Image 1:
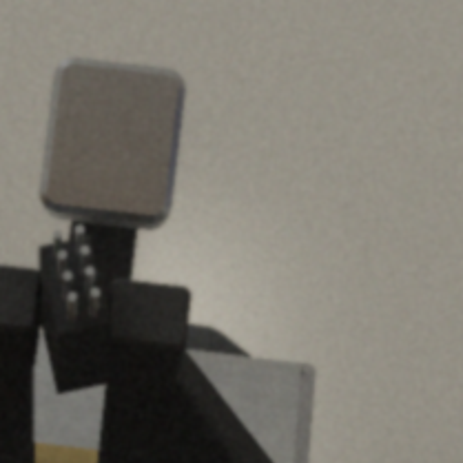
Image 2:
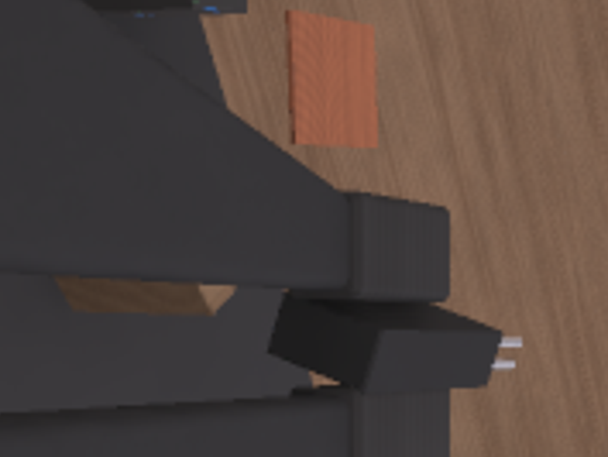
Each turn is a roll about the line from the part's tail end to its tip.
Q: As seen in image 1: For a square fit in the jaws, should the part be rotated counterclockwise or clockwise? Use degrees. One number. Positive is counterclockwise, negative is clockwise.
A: -19
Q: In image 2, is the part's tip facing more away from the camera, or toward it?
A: away
